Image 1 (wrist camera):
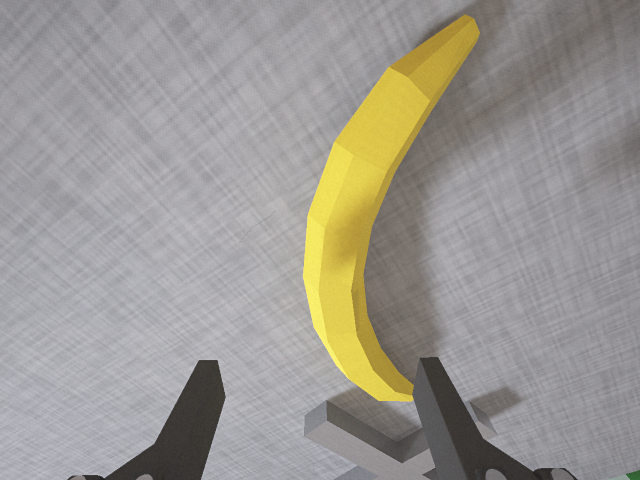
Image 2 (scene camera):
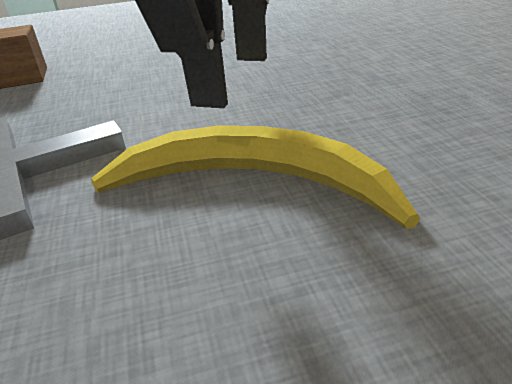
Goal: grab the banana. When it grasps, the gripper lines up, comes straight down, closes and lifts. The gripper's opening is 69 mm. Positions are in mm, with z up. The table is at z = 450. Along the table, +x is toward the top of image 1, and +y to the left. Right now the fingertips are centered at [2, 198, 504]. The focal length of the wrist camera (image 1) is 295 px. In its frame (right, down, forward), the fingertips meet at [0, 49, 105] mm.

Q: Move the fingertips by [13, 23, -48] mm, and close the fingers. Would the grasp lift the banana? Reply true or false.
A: false

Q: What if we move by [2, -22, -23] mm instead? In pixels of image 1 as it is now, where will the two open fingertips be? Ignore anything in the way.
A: [288, 329] and [450, 327]

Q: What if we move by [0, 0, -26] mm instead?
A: [239, 328] and [397, 326]
